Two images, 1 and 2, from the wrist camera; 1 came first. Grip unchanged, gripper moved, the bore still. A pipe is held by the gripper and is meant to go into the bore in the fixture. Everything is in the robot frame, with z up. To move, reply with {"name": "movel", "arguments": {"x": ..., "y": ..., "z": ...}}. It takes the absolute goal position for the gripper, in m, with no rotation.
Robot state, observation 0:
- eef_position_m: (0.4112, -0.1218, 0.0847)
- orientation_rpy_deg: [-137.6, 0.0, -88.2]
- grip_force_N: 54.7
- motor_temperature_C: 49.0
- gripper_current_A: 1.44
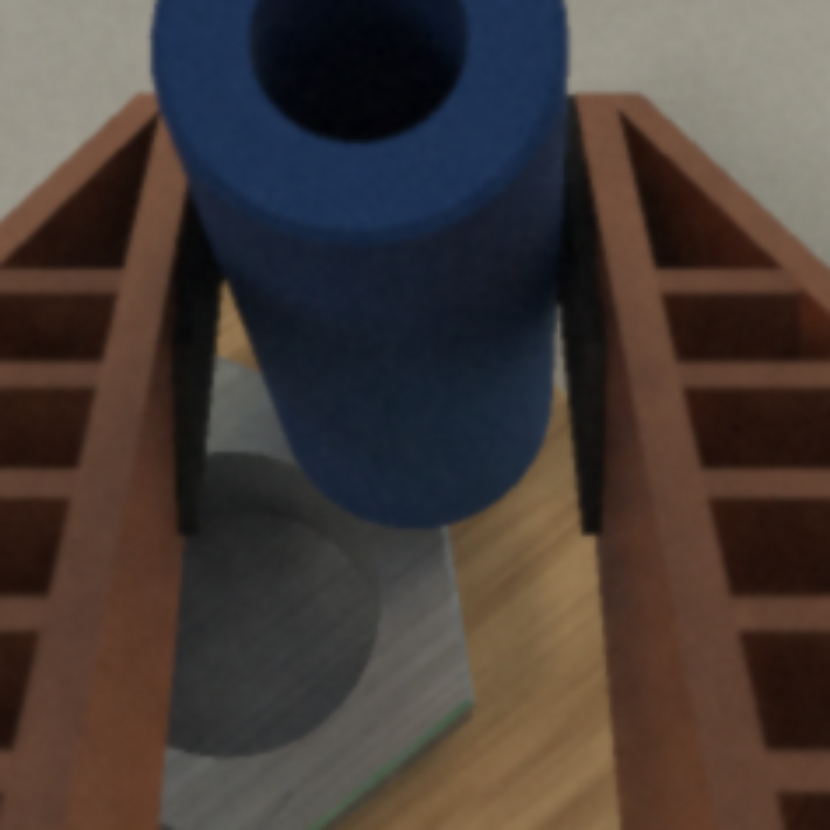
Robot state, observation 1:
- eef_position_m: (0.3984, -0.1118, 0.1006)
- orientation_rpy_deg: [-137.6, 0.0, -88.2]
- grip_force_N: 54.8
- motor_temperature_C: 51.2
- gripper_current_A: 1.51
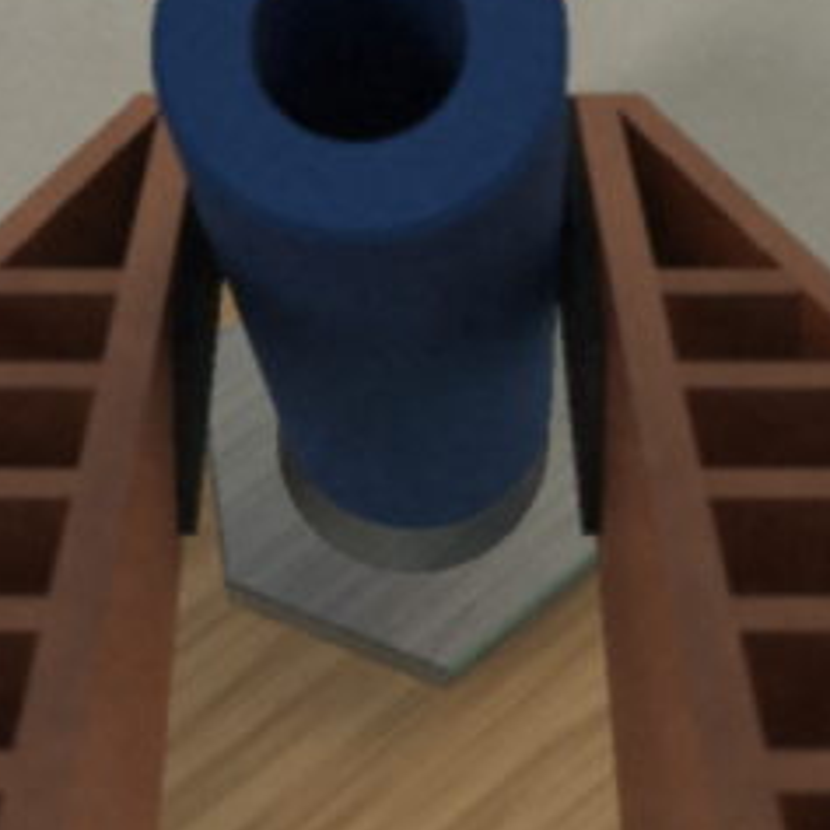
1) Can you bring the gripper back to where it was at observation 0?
{"name": "movel", "arguments": {"x": 0.4112, "y": -0.1218, "z": 0.0847}}

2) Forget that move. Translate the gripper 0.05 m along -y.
{"name": "movel", "arguments": {"x": 0.3984, "y": -0.1618, "z": 0.1006}}
